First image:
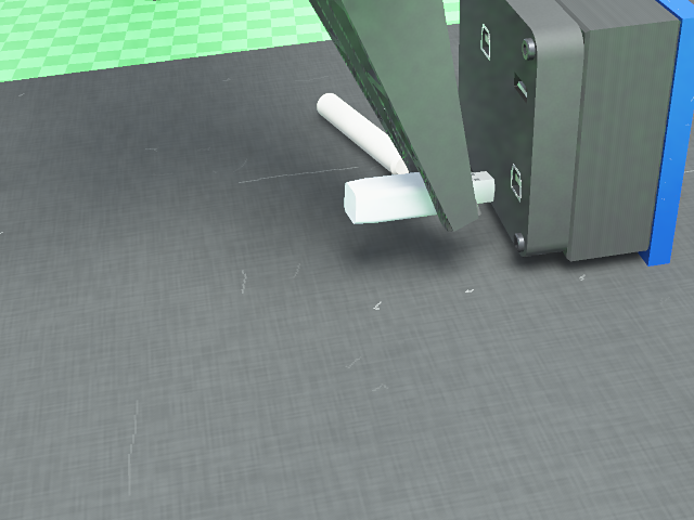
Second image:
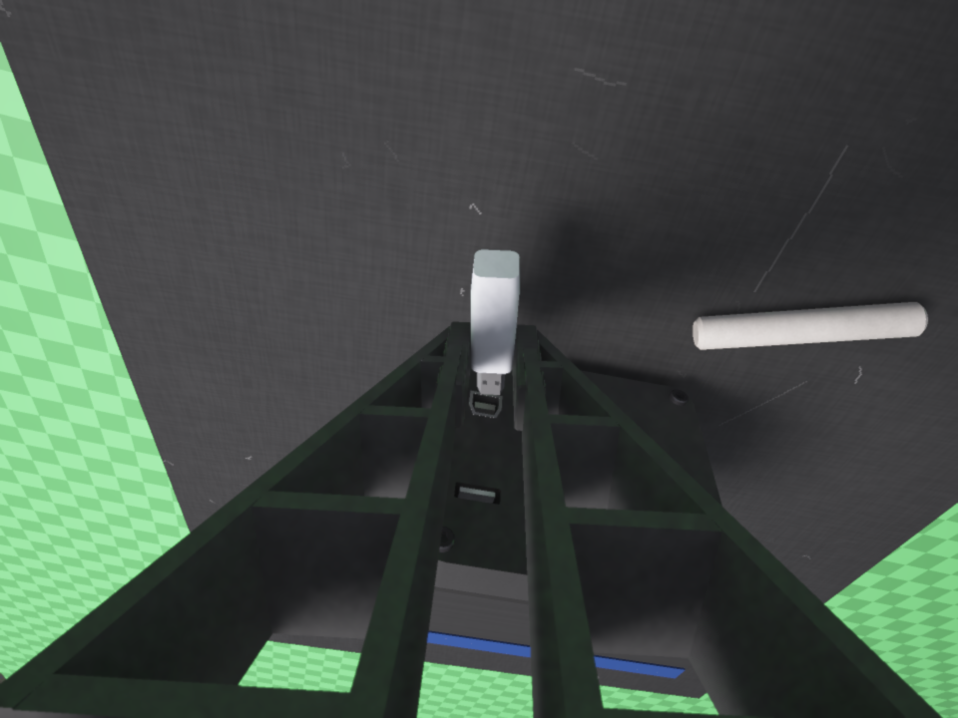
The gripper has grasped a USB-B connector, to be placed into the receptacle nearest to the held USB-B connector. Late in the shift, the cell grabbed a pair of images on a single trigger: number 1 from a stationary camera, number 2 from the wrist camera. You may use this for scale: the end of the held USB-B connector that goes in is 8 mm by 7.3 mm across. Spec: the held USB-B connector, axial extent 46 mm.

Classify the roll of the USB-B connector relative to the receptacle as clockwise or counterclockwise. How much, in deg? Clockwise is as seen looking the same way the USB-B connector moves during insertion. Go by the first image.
Counterclockwise, 2°
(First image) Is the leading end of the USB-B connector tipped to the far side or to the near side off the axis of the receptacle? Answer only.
Far side
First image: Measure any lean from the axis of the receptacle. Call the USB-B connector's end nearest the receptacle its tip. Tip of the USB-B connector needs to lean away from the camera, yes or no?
No
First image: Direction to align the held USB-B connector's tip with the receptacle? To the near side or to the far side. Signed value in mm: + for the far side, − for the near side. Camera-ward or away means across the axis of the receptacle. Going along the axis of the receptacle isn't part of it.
0.0
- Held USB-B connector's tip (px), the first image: (489, 185)
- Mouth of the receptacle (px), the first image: (516, 181)
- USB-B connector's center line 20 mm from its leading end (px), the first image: (430, 192)
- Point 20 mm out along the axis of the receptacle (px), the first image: (454, 190)
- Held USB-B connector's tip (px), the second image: (490, 385)
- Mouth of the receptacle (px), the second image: (485, 404)
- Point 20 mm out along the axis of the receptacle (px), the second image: (498, 358)
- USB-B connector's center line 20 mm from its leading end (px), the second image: (492, 339)
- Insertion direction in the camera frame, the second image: [-0.17, 0.72, 0.68]
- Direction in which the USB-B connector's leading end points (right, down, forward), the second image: [-0.01, 0.66, 0.75]
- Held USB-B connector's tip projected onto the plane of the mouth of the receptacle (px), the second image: (485, 404)
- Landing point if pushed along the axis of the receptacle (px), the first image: (516, 181)
